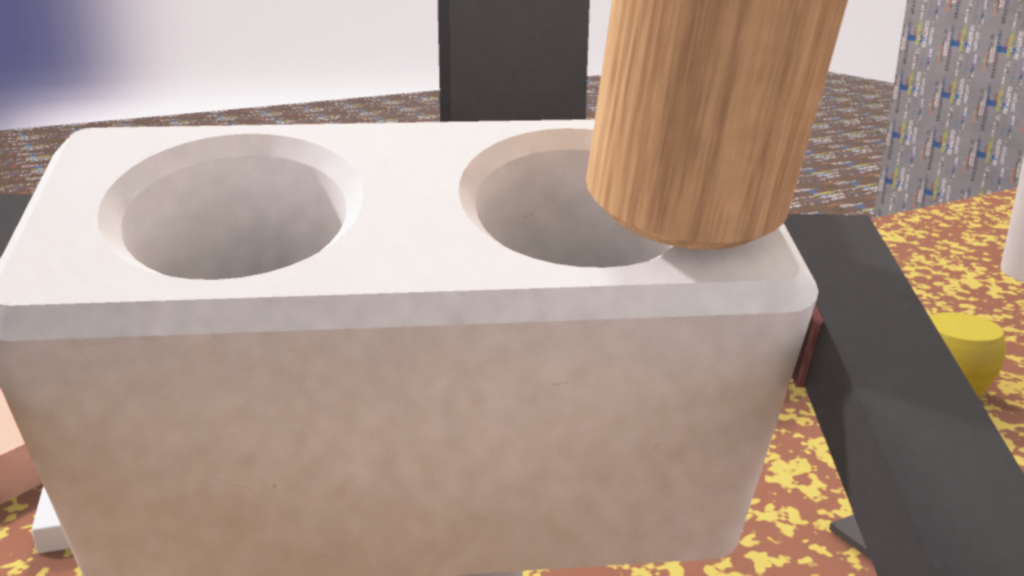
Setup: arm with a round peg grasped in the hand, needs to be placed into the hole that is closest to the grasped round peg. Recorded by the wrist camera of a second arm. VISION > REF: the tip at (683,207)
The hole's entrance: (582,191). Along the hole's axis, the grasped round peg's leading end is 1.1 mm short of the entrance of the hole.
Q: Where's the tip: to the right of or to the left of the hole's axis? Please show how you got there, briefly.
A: Tip at (683,207), hole at (582,191)
Gap along the axis ≈ 1.1 mm
Pushed straight in, it lands at (681,216)
Its miss has a component of 101.4 px to the right
Scale that way ≈ 9.2 px/mm
Offset = 101.4 / 9.2 = 11.0 mm
Answer: Right
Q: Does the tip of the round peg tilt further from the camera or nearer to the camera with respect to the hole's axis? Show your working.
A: Tip at (683,207)
20 mm back along its center line: (721,23)
If it were straight, that would be at (716,30)
The difference has a component of 9.7 px further from the camera
At about 4.37 px/mm, that's 9.7 / 4.37 = 2.2 mm
Its tail end leans asin(2.2 / 20) = 6° that way, so its tip points nearer to the camera
Answer: Nearer
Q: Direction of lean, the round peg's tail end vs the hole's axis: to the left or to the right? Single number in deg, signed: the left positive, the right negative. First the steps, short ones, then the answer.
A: Tip at (683,207)
20 mm back along its center line: (721,23)
If it were straight, that would be at (716,30)
The difference has a component of 5.8 px to the right
At about 10.76 px/mm, that's 5.8 / 10.76 = 0.5 mm
Its tail end leans asin(0.5 / 20) = 1° that way, so its tip points to the left
Answer: -1
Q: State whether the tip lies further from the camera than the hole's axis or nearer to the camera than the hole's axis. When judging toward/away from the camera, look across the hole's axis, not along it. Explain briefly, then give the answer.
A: Tip at (683,207), hole at (582,191)
Gap along the axis ≈ 1.1 mm
Pushed straight in, it lands at (681,216)
Its miss has a component of 12.3 px nearer to the camera
Scale that way ≈ 5.11 px/mm
Offset = 12.3 / 5.11 = 2.4 mm
Answer: Nearer
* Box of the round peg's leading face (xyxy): [602, 171, 764, 249]
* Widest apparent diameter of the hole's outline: 214 px
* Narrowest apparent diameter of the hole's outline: 118 px
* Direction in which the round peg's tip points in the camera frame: [-0.08, 0.83, 0.56]
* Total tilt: 7 deg
